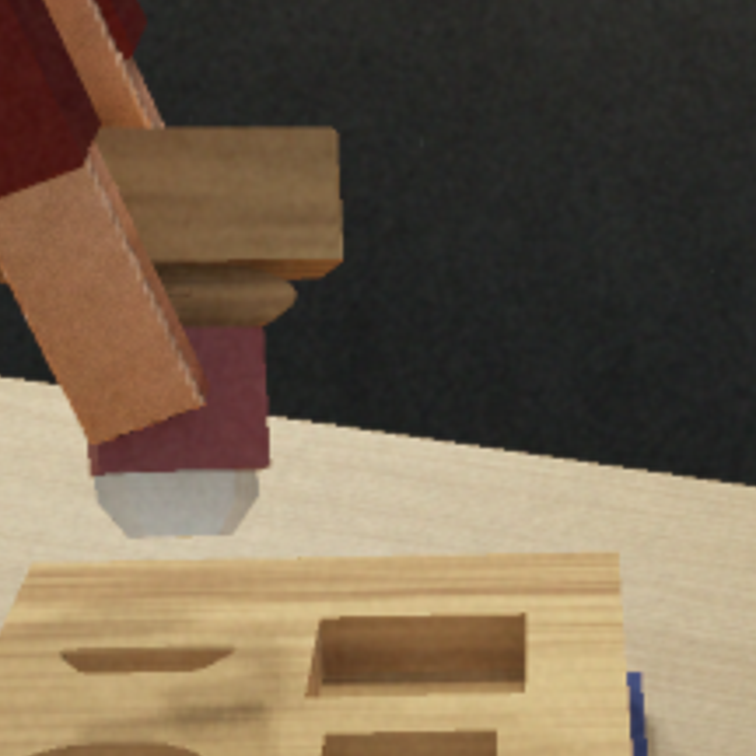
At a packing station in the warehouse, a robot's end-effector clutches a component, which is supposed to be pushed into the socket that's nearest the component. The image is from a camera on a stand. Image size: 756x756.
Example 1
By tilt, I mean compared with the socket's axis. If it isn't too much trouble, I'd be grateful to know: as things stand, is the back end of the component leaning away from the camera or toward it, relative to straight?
Away
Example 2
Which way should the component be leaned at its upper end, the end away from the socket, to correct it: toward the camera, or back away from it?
Toward the camera
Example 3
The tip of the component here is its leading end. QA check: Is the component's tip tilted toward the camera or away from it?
The tip is tilted 20° toward the camera.
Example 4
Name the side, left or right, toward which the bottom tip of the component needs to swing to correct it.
right
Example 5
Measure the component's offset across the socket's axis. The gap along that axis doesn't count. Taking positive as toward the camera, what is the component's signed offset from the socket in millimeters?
-5.3 mm
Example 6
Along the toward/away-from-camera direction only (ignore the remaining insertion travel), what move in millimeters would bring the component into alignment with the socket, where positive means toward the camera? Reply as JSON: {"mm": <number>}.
{"mm": 5.3}
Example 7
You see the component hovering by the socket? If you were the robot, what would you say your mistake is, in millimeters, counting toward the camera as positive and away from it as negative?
-5.3 mm
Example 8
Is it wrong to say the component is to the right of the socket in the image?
No
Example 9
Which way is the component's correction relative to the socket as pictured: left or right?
Left
